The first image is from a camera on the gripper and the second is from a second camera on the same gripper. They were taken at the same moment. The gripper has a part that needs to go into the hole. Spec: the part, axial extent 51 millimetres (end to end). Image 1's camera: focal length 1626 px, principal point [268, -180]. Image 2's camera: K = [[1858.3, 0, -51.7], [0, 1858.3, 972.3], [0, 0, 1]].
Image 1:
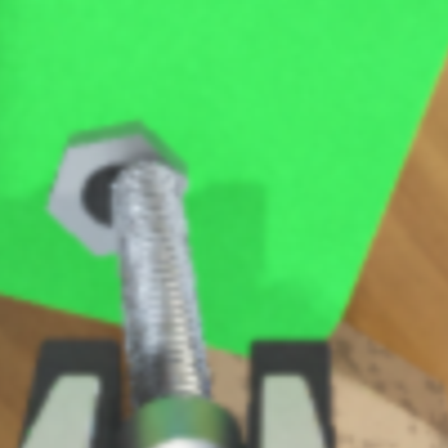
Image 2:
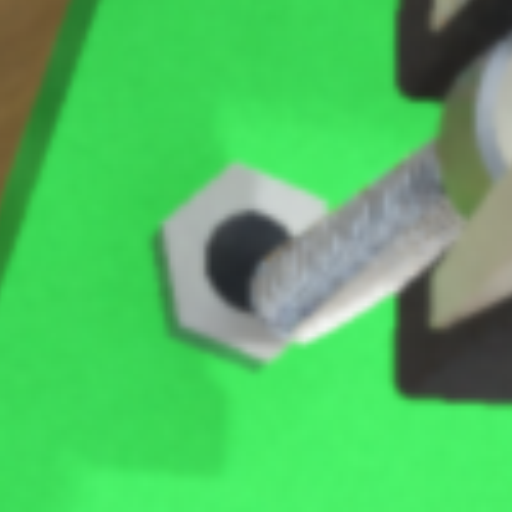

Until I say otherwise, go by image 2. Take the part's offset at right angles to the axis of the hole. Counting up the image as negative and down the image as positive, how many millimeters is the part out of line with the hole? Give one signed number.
+3.6 mm

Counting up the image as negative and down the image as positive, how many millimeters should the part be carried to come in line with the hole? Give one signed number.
-3.6 mm

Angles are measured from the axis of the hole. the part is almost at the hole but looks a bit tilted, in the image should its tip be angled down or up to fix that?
its tip should be angled down.
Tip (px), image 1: [146, 189]
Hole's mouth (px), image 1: [117, 196]
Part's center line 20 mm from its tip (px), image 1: [158, 292]
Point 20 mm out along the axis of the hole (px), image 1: [109, 296]
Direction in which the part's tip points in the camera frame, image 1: [-0.14, -0.33, 0.93]
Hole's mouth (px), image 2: [252, 262]
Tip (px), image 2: [294, 294]
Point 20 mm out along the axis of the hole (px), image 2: [338, 178]
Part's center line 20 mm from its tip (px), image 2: [382, 238]
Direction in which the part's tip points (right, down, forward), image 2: [-0.15, -0.15, 0.98]
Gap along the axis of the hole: 3.2 mm
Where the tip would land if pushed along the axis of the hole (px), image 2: [281, 305]
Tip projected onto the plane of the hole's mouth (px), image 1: [147, 175]

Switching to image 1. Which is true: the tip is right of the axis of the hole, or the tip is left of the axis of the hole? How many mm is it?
Right, 3.3 mm

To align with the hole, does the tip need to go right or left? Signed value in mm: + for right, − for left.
-3.3
